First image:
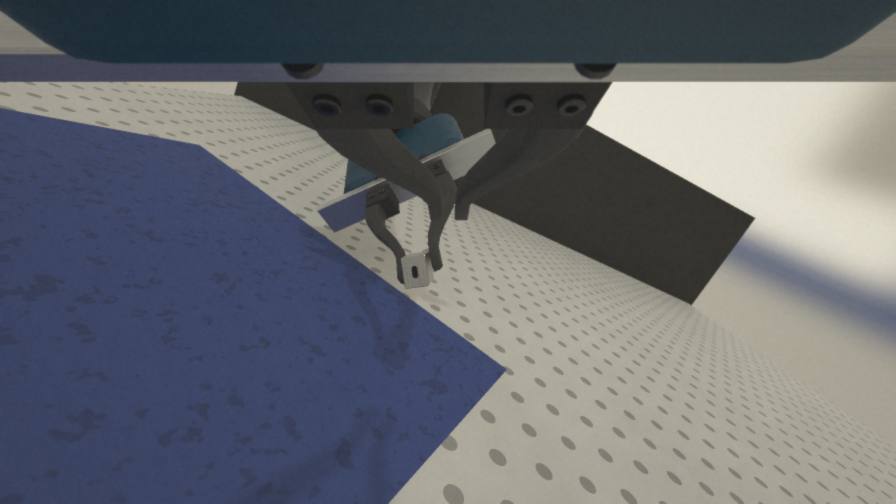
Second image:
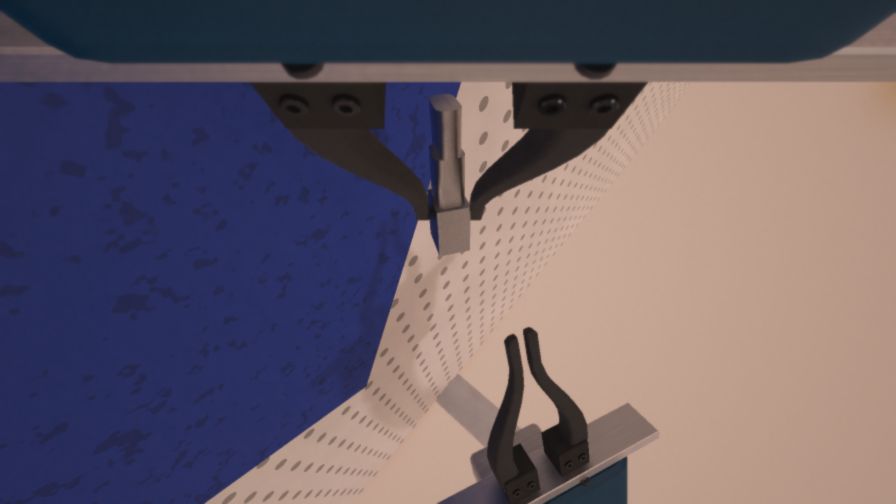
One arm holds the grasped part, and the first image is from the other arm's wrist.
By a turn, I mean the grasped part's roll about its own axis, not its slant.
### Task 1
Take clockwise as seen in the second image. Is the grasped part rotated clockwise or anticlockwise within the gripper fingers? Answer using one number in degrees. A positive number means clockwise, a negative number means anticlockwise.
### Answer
-15
